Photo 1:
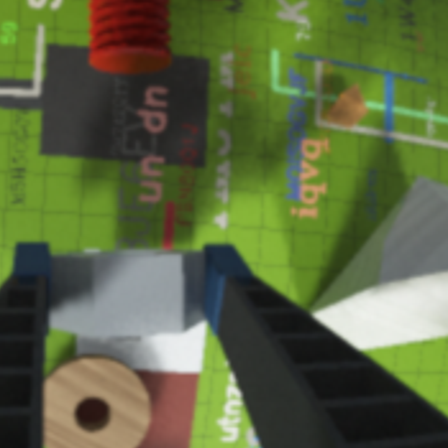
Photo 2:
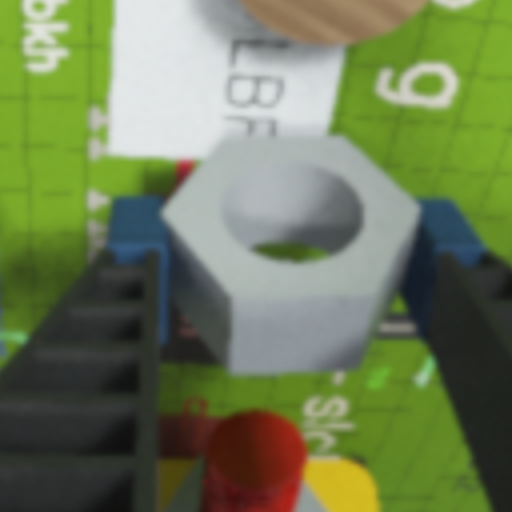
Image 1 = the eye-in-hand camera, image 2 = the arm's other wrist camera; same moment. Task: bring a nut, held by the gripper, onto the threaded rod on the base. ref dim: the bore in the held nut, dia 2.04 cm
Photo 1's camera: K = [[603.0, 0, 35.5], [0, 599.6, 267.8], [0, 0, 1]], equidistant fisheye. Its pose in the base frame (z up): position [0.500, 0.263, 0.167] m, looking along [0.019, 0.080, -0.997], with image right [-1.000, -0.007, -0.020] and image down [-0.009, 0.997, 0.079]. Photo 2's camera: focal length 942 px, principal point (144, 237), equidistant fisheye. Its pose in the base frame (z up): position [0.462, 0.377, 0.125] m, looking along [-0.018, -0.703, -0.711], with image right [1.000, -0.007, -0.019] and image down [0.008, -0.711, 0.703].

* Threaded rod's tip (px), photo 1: (130, 64)
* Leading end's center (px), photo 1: (127, 251)
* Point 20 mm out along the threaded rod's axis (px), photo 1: (131, 147)
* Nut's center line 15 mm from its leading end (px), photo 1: (129, 316)
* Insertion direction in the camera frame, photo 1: [0.00, -1.00, -0.08]
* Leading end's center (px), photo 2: (285, 289)
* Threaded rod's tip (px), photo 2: (257, 448)
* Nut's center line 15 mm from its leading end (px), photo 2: (292, 219)
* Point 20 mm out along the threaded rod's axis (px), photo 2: (267, 386)
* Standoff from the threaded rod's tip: 44 mm
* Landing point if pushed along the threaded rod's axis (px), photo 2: (260, 445)
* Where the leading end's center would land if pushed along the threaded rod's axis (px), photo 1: (127, 64)
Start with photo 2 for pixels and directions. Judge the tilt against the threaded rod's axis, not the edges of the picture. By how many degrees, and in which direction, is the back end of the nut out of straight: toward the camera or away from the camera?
2°, toward the camera
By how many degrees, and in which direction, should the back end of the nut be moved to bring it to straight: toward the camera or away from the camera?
2°, away from the camera
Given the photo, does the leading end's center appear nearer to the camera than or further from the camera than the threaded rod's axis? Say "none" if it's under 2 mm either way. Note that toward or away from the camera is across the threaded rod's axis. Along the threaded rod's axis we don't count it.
none
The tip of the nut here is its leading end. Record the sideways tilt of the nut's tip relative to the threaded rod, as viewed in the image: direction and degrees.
Right, 2°
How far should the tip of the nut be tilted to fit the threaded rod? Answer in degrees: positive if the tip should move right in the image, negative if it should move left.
-2°
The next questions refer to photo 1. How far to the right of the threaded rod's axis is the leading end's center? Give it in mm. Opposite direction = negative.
-1
